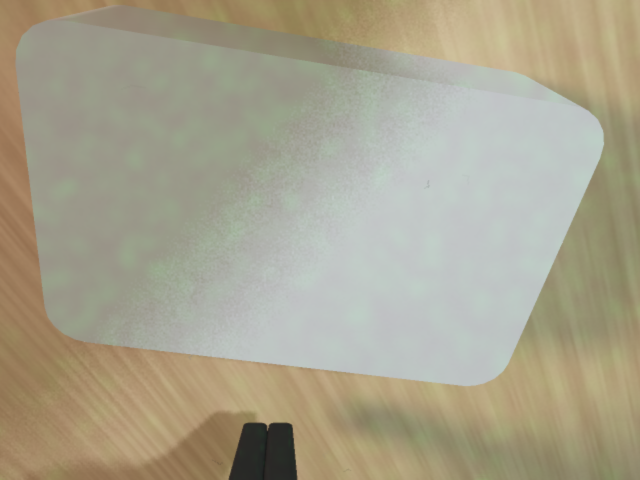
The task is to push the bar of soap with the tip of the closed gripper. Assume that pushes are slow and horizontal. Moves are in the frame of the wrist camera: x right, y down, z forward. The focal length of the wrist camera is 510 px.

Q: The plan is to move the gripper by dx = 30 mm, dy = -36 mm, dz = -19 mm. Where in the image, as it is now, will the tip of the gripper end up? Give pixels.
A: (413, 292)

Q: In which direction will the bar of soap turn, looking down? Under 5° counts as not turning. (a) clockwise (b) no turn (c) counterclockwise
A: c

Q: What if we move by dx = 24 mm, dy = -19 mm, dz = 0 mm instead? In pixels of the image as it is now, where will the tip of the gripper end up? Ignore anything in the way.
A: (371, 356)

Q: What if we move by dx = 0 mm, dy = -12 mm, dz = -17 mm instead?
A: (260, 408)

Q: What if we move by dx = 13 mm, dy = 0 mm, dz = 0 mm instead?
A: (325, 437)

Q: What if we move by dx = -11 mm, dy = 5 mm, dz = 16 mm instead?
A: (234, 435)
